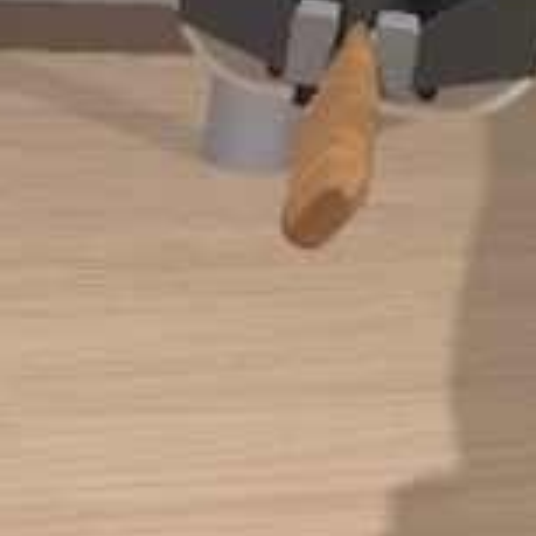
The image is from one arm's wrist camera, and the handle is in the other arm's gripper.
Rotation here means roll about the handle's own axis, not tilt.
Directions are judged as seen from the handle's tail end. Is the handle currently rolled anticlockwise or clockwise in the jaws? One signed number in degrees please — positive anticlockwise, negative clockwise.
31.8

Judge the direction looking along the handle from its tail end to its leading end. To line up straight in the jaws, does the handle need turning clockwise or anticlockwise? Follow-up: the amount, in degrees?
Clockwise, 31.8 degrees
